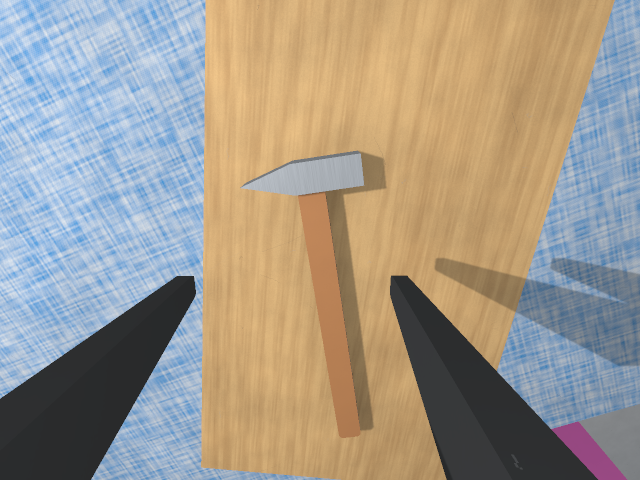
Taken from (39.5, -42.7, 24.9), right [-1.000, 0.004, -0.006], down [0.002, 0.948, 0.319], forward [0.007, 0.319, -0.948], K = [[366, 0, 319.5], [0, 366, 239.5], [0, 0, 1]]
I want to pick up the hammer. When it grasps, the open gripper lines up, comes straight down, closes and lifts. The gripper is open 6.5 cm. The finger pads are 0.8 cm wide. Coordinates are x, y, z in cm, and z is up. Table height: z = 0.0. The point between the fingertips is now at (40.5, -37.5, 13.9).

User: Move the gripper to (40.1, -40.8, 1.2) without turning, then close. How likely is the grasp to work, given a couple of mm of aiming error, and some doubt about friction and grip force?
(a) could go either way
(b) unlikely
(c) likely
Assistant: b

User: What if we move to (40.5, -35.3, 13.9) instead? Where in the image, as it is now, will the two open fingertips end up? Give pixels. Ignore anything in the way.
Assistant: (201, 339) and (386, 339)

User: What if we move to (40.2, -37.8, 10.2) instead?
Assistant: (230, 238) and (382, 238)

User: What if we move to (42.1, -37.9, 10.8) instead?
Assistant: (180, 242) and (338, 242)

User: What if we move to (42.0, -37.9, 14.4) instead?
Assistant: (138, 278) and (344, 278)
